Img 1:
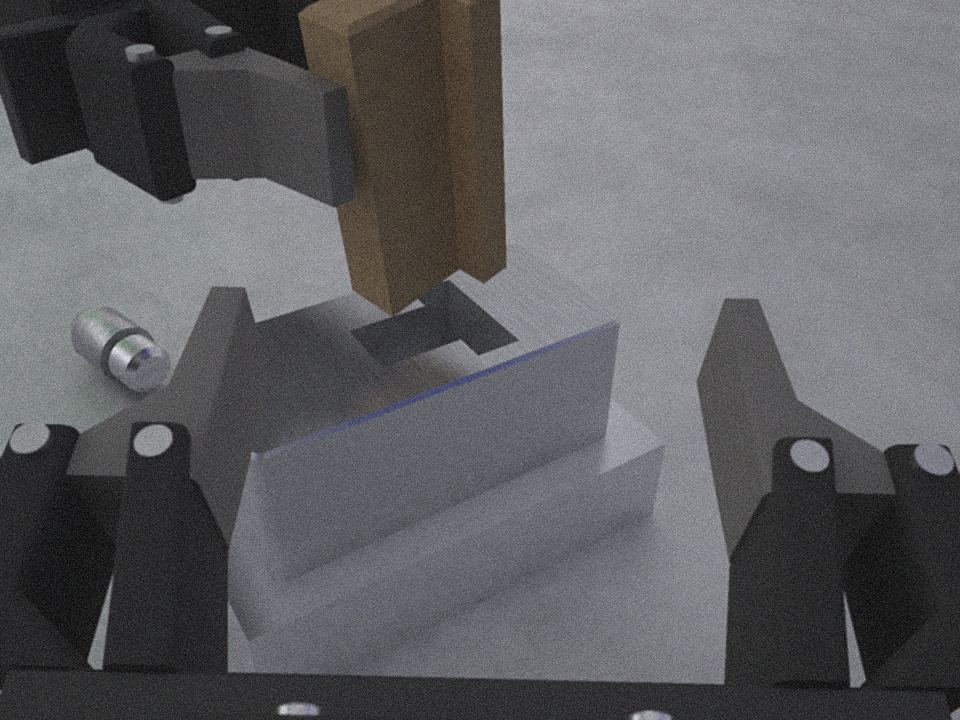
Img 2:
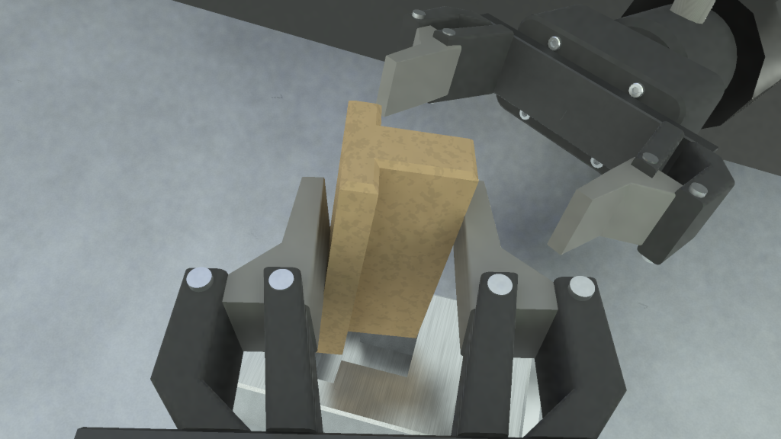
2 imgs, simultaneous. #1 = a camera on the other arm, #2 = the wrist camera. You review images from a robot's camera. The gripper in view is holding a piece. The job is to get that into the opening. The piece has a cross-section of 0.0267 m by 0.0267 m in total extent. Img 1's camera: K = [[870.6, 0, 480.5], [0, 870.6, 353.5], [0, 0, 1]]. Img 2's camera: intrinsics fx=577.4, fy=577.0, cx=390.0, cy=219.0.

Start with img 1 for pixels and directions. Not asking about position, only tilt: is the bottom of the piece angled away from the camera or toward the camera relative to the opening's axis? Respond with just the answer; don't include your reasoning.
Away

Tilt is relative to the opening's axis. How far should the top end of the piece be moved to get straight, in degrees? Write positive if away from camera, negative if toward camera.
+10°

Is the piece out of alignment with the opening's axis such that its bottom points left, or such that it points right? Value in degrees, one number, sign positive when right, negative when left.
4

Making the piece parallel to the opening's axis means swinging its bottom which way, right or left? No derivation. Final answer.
Left

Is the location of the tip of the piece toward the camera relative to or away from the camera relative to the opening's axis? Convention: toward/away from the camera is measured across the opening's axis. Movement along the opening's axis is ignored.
Toward

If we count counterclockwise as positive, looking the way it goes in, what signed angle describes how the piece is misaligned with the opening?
14°

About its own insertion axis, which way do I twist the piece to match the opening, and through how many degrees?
Clockwise, through 14 degrees.

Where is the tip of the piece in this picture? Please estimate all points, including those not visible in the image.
(419, 275)

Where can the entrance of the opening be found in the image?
(425, 327)

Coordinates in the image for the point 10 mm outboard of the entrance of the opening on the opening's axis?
(424, 290)

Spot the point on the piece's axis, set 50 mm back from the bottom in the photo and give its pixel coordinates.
(392, 58)

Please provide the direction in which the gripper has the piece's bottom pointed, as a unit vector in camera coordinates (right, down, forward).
[0.04, 0.69, 0.72]

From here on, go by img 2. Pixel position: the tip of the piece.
(367, 315)

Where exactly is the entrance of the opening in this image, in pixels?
(363, 339)

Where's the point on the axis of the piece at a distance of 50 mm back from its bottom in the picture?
(400, 189)

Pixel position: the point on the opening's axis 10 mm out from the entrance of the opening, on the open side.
(362, 323)

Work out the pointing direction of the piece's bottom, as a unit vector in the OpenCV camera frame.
[-0.17, 0.66, 0.73]

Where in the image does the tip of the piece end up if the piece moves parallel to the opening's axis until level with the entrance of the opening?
(368, 339)

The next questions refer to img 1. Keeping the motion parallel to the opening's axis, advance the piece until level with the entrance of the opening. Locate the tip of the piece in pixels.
(421, 330)

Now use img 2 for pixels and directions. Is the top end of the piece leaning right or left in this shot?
Right.
